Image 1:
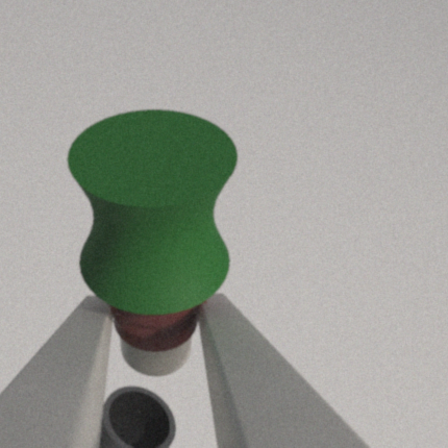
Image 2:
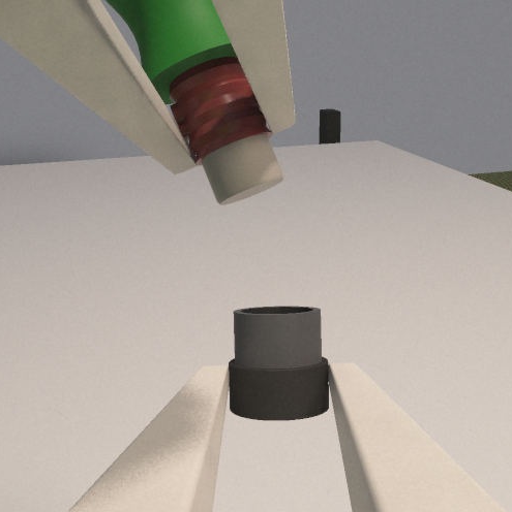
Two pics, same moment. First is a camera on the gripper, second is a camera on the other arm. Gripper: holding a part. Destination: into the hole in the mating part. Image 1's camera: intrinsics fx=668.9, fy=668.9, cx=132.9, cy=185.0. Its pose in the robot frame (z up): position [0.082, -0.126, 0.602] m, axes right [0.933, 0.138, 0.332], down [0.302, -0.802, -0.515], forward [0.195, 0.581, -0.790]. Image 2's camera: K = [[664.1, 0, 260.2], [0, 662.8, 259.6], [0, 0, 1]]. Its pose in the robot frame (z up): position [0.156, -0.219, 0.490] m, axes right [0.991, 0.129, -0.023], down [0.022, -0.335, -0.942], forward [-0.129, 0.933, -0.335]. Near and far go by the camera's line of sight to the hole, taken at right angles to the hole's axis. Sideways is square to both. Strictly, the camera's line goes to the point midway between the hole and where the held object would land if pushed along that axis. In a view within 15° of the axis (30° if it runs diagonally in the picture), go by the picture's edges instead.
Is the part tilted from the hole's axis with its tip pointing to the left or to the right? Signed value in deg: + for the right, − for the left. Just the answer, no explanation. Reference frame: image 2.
20
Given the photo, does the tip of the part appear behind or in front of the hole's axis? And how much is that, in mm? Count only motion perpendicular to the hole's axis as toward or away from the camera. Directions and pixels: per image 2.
Behind, 1.2 mm
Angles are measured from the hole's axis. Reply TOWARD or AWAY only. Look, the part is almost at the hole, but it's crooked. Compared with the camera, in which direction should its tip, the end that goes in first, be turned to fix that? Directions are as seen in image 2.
AWAY
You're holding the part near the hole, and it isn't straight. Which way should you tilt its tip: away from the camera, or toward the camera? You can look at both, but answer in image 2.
away
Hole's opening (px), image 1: [139, 419]
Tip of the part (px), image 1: [156, 348]
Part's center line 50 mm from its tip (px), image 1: [152, 189]
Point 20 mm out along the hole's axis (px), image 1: [164, 376]
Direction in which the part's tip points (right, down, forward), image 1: [0.03, 0.79, 0.61]
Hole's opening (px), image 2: [277, 310]
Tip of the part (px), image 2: [251, 192]
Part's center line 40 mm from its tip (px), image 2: [191, 41]
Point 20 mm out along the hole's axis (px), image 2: [275, 228]
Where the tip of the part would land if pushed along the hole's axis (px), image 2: [254, 310]
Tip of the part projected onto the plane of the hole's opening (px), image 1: [120, 413]
